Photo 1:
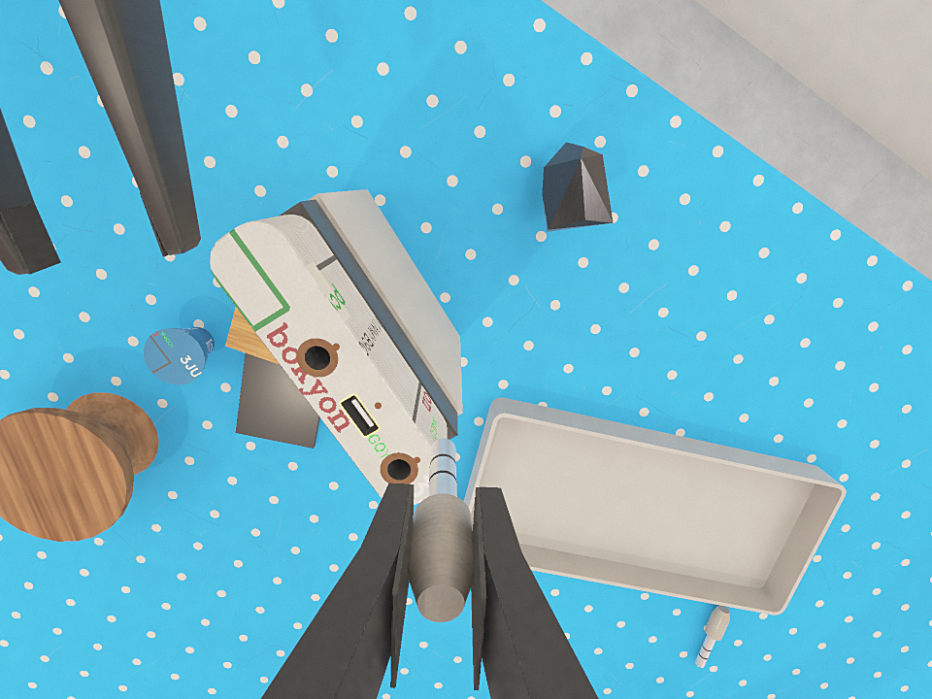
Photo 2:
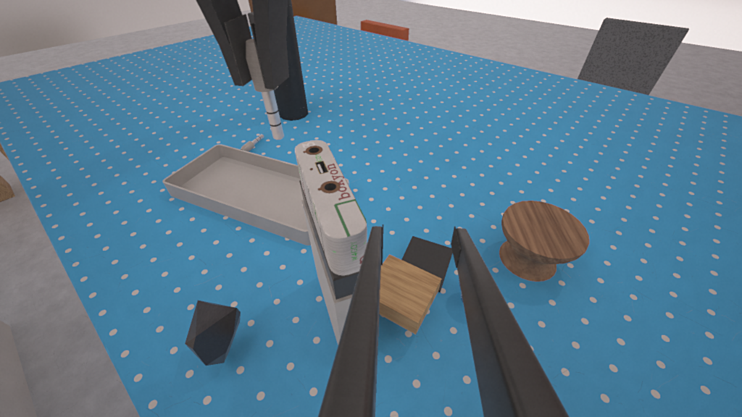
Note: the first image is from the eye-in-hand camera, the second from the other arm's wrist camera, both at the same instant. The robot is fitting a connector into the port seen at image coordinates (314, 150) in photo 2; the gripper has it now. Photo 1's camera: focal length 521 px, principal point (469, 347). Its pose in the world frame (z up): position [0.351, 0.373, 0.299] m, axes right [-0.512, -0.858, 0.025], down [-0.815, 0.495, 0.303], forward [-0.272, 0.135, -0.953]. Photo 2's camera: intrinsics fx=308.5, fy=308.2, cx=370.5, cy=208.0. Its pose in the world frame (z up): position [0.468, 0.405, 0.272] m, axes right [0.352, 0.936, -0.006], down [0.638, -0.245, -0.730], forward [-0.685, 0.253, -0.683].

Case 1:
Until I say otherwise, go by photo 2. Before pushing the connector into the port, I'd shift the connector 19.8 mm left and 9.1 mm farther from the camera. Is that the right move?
Not yet. That move goes the wrong way. Shift the connector 19.8 mm right and 9.1 mm farther from the camera. Then slide it straight in.
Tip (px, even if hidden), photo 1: (443, 447)
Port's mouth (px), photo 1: (399, 469)
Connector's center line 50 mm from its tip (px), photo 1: (441, 592)
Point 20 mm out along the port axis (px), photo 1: (391, 509)
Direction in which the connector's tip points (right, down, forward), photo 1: [-0.04, -0.30, 0.95]
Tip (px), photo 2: (278, 137)
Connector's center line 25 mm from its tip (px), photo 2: (268, 96)
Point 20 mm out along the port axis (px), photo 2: (309, 122)
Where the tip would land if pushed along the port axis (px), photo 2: (284, 162)
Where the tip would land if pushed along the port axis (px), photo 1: (444, 418)
